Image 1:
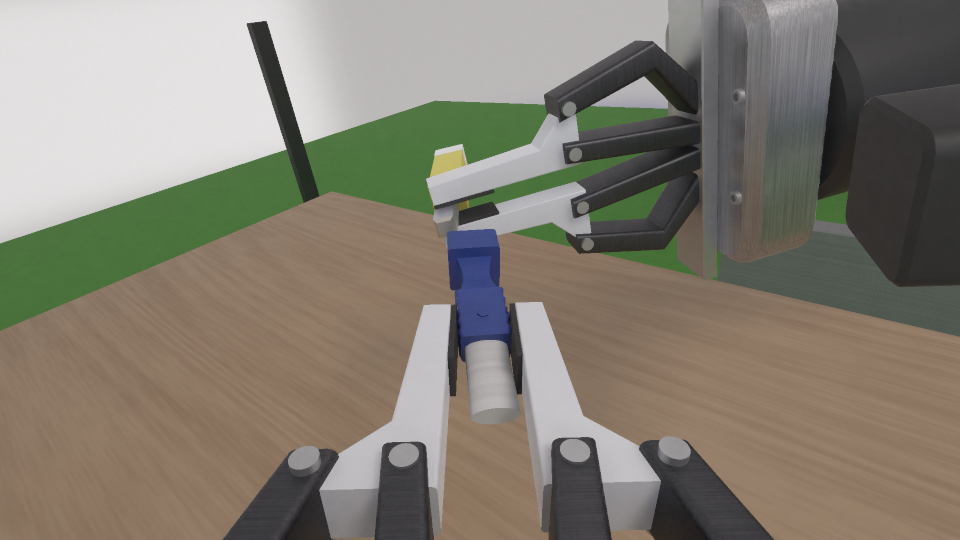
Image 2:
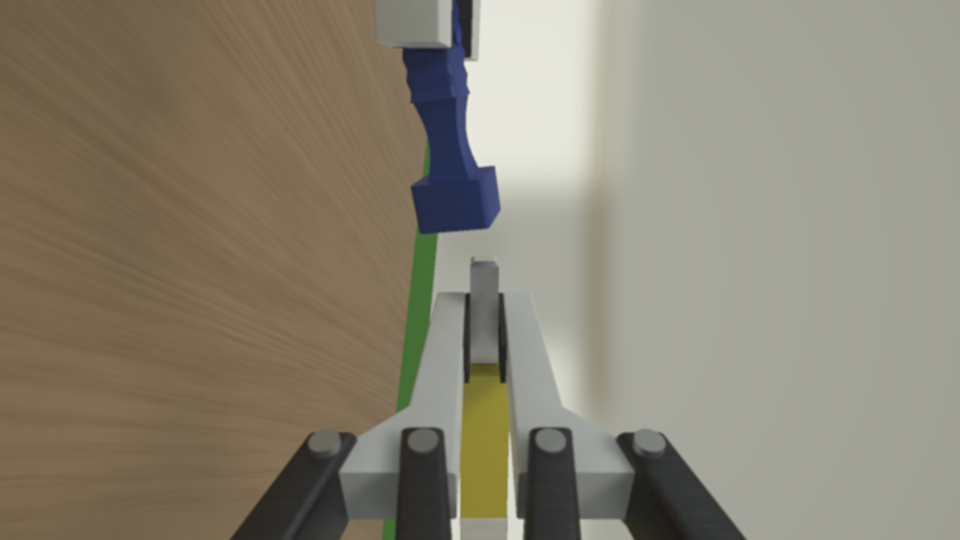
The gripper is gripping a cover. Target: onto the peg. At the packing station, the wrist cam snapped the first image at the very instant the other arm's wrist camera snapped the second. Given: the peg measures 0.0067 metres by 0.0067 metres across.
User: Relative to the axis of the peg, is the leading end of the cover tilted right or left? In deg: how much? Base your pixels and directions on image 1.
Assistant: 5 deg left

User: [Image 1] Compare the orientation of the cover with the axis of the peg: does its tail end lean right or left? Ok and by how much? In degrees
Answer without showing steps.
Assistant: 5 deg right

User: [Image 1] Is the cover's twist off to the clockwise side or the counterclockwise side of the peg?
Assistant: clockwise

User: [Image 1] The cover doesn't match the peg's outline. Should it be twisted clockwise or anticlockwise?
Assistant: anticlockwise

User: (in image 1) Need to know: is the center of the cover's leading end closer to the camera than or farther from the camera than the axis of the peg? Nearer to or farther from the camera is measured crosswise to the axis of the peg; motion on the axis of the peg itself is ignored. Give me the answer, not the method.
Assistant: Farther

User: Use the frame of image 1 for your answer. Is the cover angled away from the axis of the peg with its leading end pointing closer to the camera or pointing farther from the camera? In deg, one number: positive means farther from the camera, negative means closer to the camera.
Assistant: -7

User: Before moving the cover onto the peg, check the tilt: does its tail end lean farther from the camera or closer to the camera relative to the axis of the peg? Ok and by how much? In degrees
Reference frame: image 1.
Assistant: 7 deg farther

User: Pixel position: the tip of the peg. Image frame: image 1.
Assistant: (445, 228)

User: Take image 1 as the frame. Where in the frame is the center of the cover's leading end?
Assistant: (471, 250)

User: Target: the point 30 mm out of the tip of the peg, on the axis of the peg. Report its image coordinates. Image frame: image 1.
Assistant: (440, 272)

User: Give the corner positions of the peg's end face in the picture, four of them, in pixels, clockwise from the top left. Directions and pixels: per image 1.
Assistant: (436, 223), (450, 220), (454, 232), (440, 235)

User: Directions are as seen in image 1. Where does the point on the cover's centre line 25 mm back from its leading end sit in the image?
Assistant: (479, 301)

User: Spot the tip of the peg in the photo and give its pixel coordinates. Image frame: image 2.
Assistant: (484, 258)

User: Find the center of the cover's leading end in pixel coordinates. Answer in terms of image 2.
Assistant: (462, 221)

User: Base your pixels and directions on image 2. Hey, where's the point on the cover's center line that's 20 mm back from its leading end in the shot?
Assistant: (446, 125)

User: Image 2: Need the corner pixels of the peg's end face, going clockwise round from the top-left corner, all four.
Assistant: (474, 255), (493, 255), (494, 261), (474, 261)

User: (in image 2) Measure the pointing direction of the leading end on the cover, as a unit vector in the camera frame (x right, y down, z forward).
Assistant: [0.15, 0.92, 0.35]

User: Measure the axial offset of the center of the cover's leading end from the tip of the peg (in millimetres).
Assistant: 10.5

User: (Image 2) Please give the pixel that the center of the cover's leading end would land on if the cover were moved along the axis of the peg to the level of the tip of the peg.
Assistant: (462, 268)

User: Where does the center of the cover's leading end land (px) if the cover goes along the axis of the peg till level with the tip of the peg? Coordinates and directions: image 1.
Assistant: (471, 236)

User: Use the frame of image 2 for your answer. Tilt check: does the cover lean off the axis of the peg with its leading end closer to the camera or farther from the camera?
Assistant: Farther

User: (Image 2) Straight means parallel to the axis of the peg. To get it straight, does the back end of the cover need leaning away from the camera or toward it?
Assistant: Away from the camera

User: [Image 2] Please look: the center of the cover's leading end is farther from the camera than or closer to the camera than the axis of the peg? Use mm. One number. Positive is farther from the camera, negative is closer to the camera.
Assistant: -7.5
